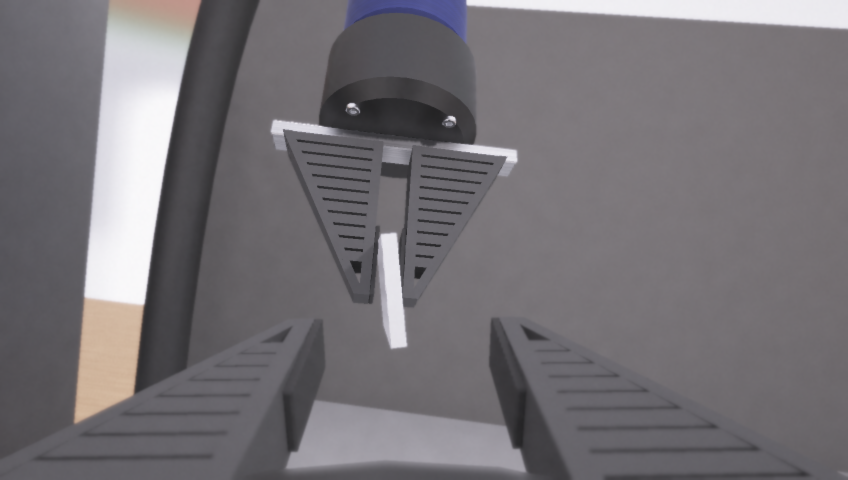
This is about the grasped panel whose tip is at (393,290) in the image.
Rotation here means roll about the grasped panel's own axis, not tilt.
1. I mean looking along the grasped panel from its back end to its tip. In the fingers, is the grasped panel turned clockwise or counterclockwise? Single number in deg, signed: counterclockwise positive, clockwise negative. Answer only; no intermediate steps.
-11
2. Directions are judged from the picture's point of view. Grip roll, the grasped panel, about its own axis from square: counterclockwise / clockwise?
Counterclockwise
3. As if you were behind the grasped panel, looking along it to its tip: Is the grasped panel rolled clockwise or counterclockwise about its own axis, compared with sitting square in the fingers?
Clockwise
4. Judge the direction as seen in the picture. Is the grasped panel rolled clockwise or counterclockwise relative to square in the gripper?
Counterclockwise
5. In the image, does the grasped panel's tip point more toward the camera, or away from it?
Toward
